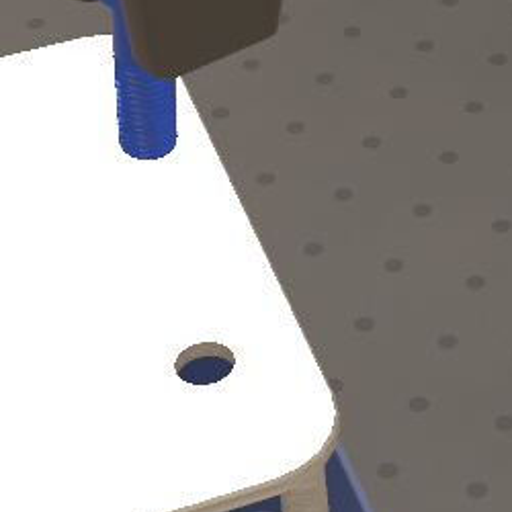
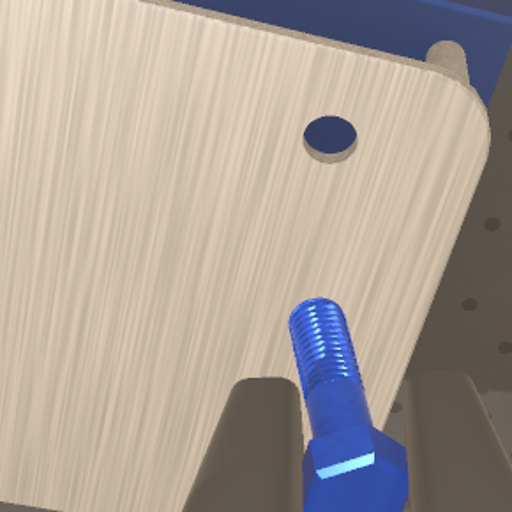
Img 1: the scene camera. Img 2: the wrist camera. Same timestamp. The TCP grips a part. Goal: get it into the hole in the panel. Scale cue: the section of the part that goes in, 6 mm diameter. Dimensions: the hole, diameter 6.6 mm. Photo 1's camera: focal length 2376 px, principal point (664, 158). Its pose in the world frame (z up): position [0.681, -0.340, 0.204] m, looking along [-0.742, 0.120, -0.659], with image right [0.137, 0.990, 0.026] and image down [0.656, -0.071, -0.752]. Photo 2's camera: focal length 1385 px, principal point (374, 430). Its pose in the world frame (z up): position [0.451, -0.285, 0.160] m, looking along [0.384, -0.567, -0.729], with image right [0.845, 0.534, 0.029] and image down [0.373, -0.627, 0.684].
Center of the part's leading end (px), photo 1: (148, 140)
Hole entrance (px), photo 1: (204, 363)
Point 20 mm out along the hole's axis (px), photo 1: (185, 228)
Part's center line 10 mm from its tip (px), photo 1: (145, 70)
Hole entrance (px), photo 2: (330, 140)
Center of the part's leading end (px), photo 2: (316, 319)
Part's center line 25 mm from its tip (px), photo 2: (356, 487)
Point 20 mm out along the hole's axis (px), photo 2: (331, 237)
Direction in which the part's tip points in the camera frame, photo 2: [-0.17, -0.67, 0.73]
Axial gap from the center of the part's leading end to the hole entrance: 32 mm
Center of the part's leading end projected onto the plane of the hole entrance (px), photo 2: (316, 153)
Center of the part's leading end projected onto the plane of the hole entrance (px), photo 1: (182, 362)
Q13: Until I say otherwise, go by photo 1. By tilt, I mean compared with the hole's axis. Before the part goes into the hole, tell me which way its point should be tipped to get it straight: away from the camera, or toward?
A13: Toward
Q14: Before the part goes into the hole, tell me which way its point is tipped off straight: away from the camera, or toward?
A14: Away
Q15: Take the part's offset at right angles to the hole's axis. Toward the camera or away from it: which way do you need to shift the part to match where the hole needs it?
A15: Toward
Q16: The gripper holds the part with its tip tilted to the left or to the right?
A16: The tip is tilted to the left.
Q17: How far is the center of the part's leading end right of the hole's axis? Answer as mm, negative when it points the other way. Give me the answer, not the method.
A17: -2
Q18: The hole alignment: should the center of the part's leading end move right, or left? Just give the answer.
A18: Right
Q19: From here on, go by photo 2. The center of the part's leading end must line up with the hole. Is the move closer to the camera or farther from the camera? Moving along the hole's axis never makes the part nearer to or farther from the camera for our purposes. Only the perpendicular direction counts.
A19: Closer
